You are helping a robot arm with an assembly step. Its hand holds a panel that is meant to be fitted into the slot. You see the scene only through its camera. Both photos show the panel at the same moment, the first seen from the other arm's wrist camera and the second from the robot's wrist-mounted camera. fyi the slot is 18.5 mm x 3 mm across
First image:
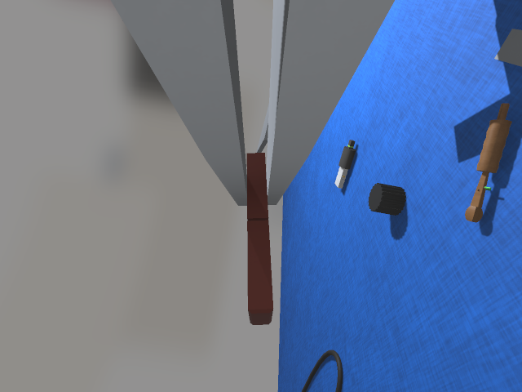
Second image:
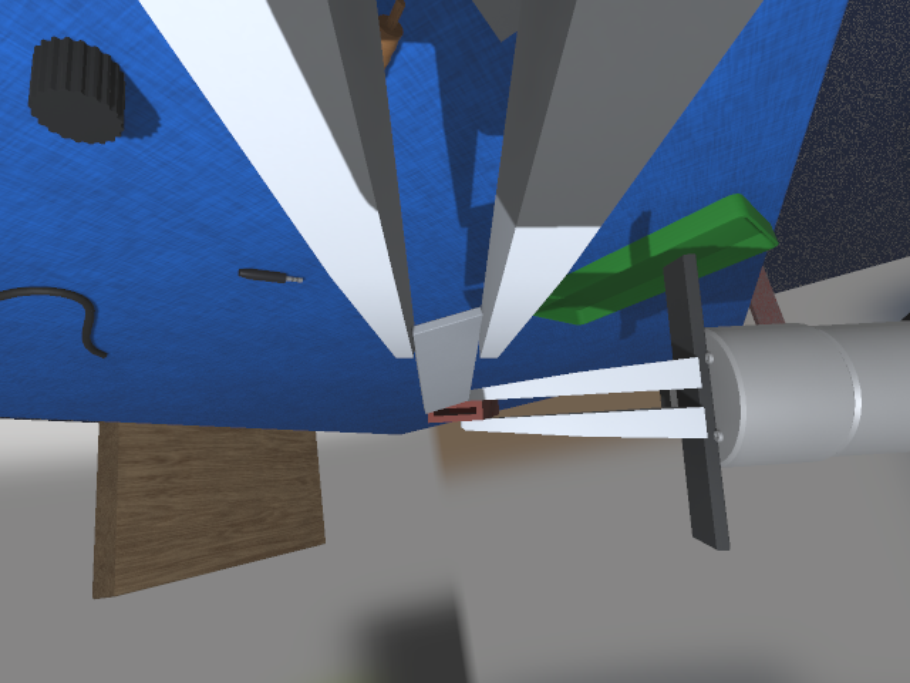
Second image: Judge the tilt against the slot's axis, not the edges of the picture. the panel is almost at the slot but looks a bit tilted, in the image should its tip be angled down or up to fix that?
its tip should be angled up.
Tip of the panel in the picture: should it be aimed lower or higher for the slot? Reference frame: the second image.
higher
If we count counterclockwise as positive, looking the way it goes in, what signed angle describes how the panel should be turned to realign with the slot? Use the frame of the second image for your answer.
-16°
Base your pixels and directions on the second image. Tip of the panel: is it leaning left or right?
Left.
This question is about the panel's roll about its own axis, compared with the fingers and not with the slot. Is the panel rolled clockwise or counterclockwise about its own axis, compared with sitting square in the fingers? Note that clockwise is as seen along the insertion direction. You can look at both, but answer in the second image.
Counterclockwise
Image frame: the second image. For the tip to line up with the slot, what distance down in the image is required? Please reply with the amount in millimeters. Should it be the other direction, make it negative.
3
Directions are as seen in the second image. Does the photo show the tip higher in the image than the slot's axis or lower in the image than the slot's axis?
Higher
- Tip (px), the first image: (261, 147)
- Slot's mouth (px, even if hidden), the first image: (256, 169)
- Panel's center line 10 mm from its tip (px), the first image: (265, 132)
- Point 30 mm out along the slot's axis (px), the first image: (255, 126)
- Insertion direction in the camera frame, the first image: [0.03, 0.83, -0.55]
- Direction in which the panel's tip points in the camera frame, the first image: [-0.22, 0.91, -0.35]
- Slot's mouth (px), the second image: (454, 411)
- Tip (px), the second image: (446, 404)
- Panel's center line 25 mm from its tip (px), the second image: (446, 387)
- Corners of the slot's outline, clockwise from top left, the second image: (433, 409), (476, 406), (476, 414), (433, 416)
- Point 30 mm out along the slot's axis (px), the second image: (439, 414)
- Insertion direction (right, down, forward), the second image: [0.19, 0.11, 0.98]
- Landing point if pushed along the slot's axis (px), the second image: (453, 404)
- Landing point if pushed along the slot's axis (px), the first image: (262, 169)
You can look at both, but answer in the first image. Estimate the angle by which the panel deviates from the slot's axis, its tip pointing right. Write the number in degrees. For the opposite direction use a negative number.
-15
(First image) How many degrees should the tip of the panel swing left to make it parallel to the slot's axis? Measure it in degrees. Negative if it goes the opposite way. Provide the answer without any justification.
-15
